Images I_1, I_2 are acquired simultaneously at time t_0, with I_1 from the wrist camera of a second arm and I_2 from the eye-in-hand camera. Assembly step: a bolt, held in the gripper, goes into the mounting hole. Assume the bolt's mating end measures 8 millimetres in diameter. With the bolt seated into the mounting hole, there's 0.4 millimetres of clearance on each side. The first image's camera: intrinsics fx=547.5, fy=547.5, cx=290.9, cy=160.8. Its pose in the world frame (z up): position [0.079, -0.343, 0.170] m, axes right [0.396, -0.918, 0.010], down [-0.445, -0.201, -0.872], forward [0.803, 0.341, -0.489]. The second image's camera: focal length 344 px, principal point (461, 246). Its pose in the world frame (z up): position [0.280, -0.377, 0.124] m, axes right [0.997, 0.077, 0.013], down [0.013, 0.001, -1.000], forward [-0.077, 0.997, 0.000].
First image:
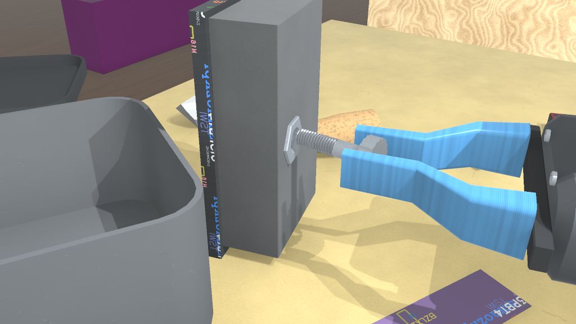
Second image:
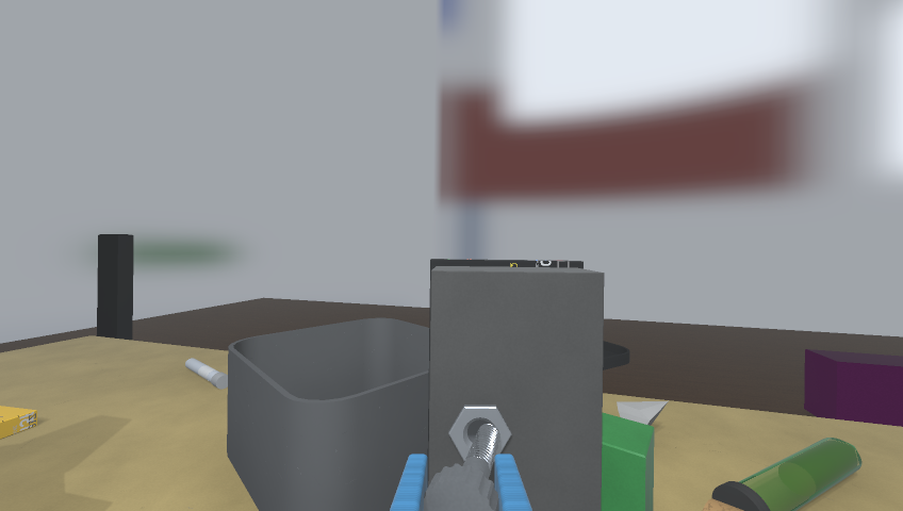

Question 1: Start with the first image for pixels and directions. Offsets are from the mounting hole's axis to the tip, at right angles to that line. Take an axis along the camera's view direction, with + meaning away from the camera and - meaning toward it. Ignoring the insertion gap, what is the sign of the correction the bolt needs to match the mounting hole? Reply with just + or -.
-

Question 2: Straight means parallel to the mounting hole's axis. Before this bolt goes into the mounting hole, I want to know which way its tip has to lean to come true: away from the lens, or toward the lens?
Toward the lens

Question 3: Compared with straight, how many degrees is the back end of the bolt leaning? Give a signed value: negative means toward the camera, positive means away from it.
-13.8°

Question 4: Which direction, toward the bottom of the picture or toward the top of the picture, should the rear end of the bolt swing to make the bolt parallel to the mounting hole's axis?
up

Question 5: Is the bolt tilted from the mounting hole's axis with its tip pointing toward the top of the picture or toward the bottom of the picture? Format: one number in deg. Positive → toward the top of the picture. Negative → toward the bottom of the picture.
+7.0
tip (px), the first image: (299, 136)
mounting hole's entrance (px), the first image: (295, 140)
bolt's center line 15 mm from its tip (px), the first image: (328, 145)
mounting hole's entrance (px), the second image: (480, 434)
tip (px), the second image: (489, 434)
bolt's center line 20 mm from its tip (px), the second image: (475, 471)
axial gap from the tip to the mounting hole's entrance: 1 mm
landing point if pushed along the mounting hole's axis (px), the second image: (488, 433)
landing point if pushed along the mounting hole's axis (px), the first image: (297, 136)

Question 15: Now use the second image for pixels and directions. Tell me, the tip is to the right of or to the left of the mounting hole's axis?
right

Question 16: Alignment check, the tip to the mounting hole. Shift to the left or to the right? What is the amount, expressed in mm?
left, 3 mm
